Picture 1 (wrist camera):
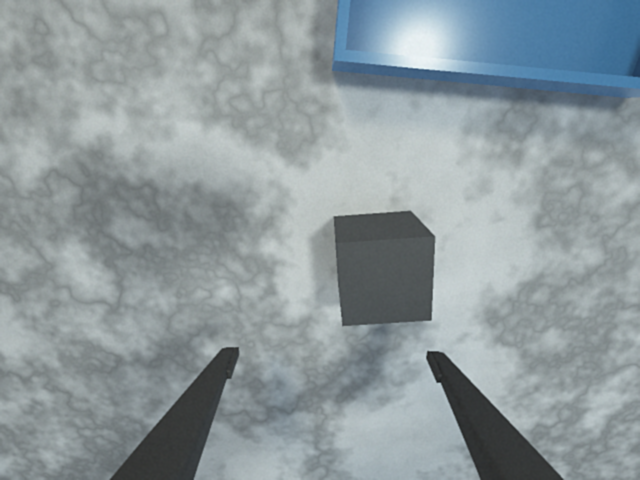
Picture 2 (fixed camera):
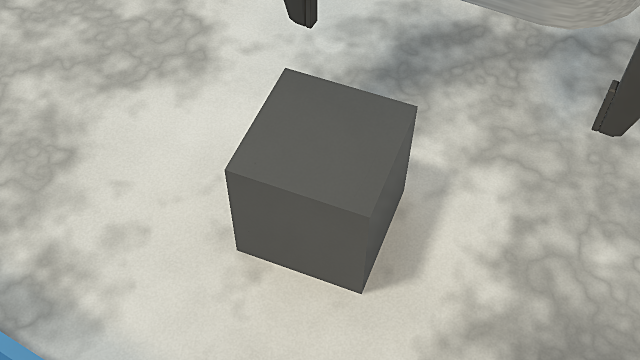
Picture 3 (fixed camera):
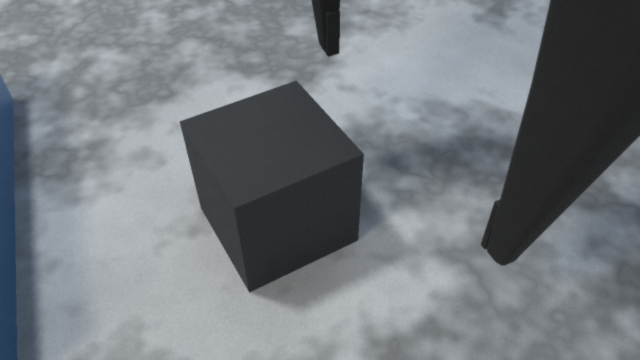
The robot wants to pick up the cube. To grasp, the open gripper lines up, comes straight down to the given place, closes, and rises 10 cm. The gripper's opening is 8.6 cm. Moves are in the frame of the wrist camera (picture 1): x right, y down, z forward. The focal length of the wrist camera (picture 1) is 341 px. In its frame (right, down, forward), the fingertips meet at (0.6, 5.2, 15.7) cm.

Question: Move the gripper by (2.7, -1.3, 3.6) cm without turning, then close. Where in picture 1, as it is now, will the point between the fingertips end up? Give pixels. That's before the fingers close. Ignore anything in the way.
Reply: (378, 308)

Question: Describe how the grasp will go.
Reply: The fingers miss it, and close on air.

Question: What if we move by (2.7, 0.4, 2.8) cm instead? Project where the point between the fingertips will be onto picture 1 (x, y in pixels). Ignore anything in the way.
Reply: (380, 341)

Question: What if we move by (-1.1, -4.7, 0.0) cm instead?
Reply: (308, 250)

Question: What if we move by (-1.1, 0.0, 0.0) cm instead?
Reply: (308, 352)
